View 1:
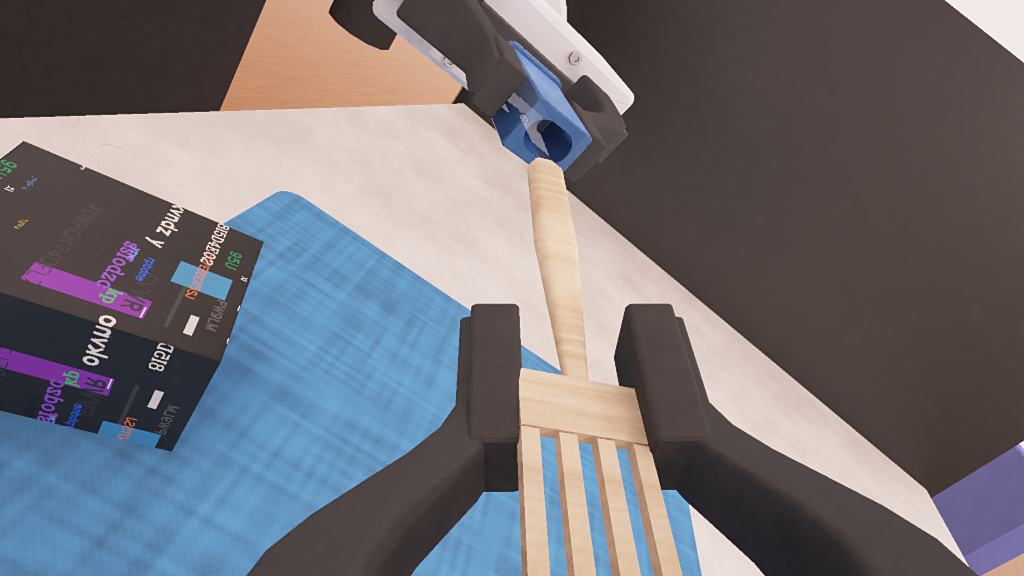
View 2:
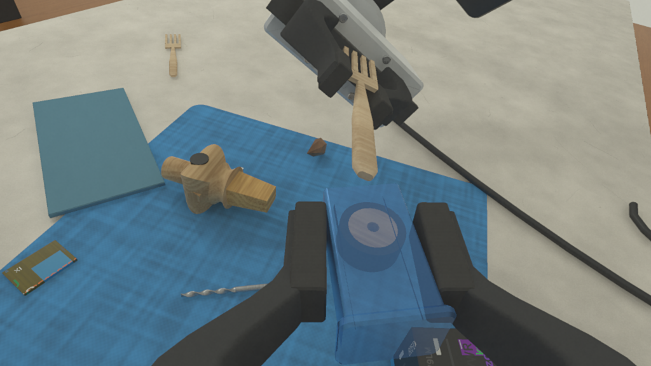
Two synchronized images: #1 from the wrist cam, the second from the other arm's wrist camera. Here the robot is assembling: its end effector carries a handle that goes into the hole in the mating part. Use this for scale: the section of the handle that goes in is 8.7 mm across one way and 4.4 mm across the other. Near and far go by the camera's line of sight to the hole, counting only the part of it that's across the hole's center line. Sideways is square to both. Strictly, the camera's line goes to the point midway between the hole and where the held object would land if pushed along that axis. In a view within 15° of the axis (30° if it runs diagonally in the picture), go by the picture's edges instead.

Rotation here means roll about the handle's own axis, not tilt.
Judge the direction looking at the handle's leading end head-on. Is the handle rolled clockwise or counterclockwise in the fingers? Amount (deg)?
Counterclockwise, 15.2°
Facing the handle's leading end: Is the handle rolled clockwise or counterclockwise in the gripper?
Counterclockwise
